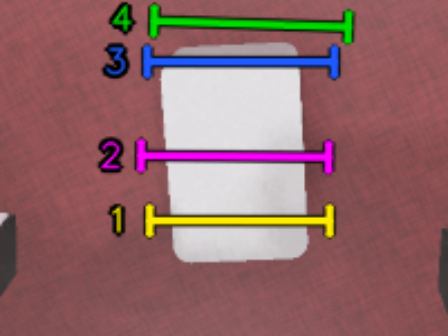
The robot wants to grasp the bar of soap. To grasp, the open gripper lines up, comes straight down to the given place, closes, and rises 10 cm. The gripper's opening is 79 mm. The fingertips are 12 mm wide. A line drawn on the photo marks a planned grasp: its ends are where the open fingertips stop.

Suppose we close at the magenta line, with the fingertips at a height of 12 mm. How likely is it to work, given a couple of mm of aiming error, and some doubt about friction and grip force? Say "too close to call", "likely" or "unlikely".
likely
